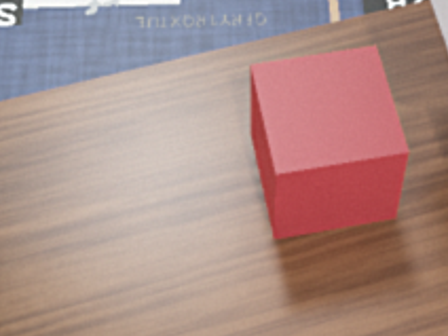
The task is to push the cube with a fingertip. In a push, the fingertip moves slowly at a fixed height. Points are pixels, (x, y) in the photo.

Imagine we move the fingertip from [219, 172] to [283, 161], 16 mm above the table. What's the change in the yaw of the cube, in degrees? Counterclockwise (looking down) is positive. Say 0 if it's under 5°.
0
